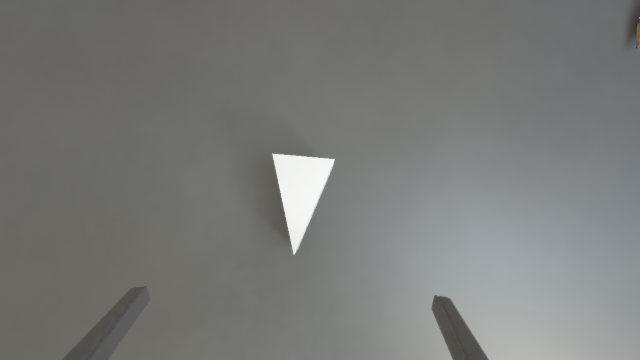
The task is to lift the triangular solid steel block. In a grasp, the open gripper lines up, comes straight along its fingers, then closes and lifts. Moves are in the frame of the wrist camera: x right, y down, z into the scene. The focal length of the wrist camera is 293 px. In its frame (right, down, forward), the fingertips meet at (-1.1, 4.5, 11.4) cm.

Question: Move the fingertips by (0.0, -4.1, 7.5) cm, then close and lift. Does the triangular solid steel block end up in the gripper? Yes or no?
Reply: Yes
